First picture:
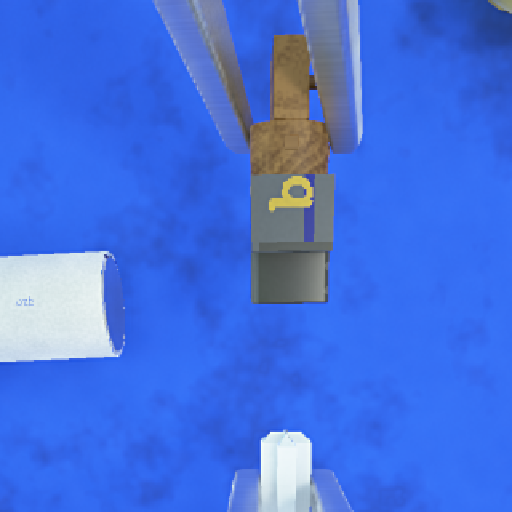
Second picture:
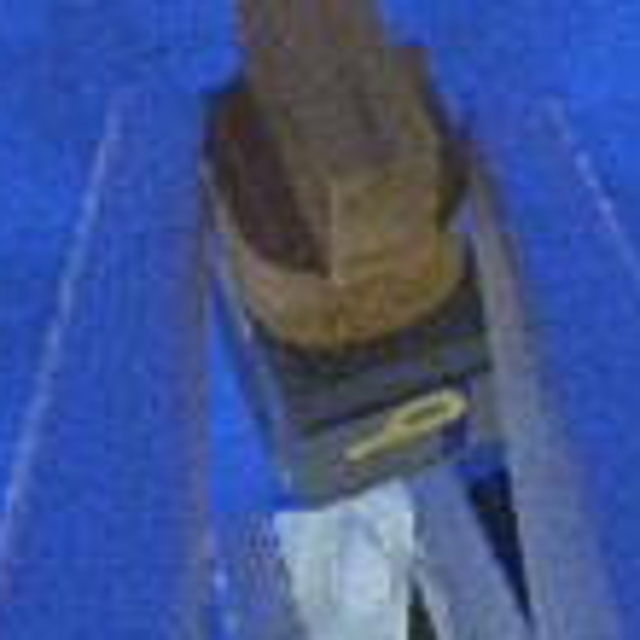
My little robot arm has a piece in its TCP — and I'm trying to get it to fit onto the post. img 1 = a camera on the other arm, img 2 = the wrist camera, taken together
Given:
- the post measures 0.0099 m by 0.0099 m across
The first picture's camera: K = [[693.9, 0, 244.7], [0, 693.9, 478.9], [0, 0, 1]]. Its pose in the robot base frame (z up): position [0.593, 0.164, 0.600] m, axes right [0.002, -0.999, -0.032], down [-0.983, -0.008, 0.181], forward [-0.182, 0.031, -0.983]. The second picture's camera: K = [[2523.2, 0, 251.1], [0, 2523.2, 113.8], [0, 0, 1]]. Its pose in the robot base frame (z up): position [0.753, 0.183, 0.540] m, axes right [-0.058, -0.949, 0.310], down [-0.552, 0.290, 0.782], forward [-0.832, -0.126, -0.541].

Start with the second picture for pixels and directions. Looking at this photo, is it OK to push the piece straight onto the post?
Yes. It's lined up and straight, so guide it straight on.

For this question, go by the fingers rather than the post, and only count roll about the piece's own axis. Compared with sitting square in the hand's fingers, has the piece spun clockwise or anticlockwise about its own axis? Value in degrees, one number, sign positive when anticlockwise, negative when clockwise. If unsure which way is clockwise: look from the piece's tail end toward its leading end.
20

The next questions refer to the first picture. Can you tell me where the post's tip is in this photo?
[286, 431]

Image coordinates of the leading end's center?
[287, 303]

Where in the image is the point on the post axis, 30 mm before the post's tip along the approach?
[288, 275]

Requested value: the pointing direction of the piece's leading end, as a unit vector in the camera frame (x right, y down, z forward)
[0.01, 0.97, 0.25]

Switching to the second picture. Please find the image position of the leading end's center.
[343, 369]

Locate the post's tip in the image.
[344, 500]

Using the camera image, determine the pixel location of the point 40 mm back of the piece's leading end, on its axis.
[331, 66]

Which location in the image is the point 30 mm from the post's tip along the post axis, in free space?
[342, 334]

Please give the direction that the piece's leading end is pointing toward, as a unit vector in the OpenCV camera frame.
[0.05, 0.49, 0.87]

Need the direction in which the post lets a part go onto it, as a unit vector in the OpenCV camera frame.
[0.04, 0.50, 0.87]

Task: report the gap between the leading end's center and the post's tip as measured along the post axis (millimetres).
25 mm

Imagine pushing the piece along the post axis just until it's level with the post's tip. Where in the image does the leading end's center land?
[345, 503]

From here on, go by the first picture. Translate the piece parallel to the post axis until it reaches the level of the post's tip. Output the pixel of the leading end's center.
[286, 432]

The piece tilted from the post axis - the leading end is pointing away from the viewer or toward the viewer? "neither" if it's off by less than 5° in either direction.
neither
